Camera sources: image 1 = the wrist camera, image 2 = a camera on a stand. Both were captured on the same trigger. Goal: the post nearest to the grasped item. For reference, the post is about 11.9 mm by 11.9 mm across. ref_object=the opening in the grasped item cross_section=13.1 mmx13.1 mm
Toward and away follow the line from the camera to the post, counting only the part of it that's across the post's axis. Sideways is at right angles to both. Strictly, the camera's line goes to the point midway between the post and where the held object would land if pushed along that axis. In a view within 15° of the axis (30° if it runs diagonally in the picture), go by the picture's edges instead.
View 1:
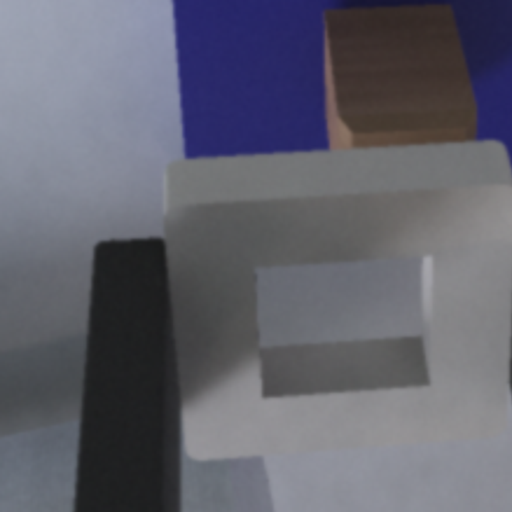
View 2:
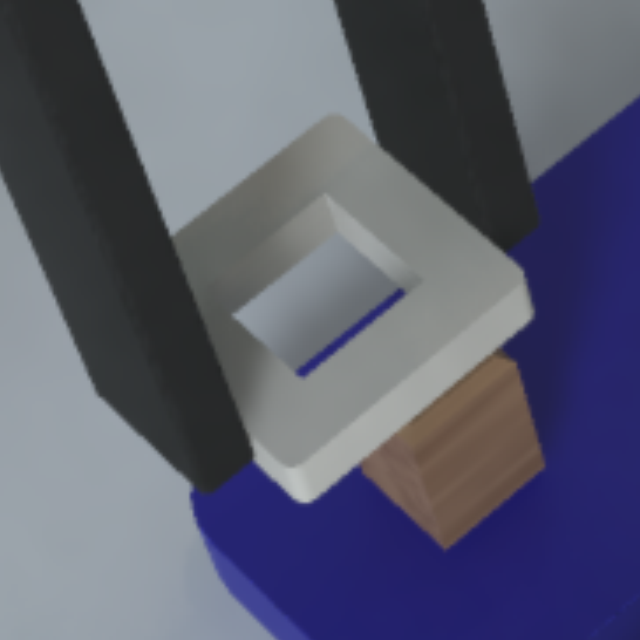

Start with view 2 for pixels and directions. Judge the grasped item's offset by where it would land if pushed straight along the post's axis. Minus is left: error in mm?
-6.4 mm
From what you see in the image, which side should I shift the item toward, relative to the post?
The right
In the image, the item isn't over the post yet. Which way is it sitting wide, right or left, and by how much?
Left, 6.4 mm
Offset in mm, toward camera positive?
2.6 mm
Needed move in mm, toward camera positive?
-2.6 mm
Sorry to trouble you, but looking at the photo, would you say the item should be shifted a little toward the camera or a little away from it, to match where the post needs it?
away
